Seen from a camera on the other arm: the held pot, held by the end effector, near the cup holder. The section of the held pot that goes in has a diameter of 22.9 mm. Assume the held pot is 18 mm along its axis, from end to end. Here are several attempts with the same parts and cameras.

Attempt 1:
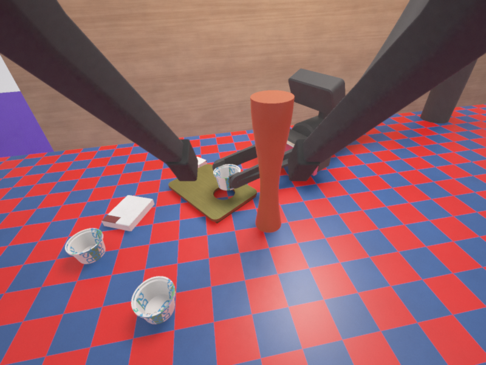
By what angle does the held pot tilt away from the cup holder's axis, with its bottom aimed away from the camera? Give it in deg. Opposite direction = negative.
-3

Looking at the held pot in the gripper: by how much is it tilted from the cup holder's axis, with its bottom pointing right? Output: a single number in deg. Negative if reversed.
1

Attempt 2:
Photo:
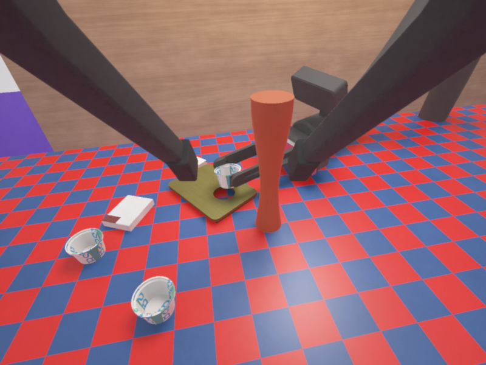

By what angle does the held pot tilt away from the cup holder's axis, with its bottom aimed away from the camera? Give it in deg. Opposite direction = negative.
-7

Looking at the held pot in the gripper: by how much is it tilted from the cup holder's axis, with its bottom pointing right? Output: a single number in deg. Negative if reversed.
2

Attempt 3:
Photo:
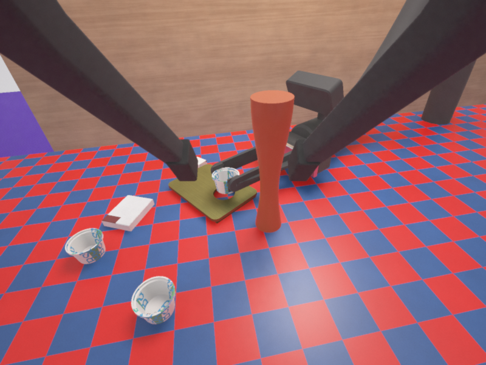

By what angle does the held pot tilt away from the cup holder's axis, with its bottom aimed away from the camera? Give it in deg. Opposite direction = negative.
-3

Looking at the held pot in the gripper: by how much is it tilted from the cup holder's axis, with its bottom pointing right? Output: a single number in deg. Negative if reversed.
0

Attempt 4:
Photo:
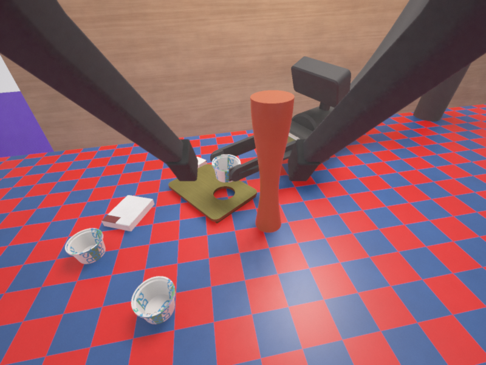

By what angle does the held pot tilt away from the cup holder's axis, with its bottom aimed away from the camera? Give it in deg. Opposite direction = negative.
6

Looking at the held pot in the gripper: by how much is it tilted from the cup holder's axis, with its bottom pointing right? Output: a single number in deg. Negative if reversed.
-4

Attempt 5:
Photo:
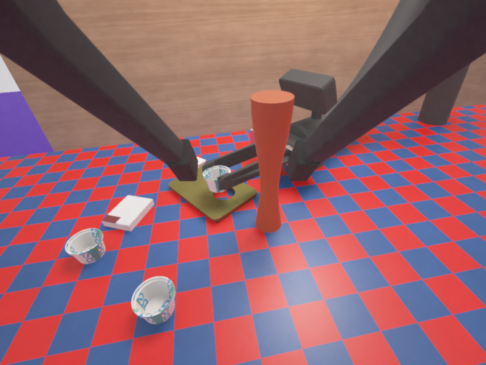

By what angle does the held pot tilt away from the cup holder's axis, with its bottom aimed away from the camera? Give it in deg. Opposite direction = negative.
-3

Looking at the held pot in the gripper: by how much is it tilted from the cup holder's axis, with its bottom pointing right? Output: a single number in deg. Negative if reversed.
2

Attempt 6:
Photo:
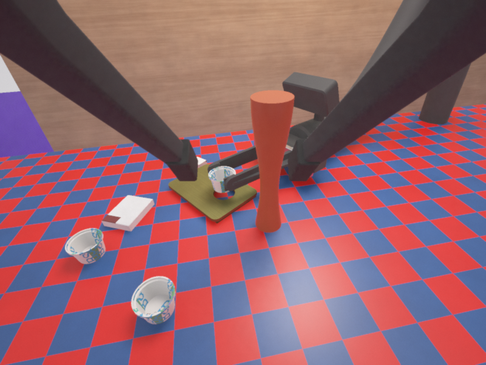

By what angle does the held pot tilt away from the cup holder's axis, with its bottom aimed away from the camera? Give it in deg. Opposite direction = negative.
0

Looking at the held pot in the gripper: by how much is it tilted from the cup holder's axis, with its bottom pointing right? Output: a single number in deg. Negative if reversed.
0

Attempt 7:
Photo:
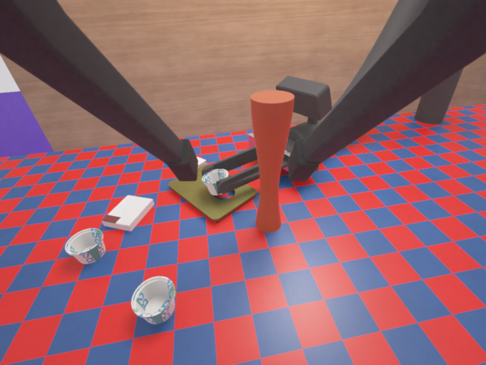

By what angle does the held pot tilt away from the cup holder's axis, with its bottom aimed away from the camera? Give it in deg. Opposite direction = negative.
-4

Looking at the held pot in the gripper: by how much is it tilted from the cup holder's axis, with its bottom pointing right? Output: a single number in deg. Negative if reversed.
9

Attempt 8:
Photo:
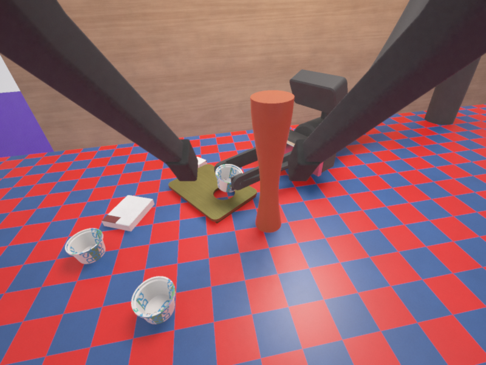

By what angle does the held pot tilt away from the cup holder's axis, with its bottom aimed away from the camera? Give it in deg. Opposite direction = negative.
10

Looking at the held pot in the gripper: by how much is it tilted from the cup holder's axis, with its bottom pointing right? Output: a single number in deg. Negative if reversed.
-11
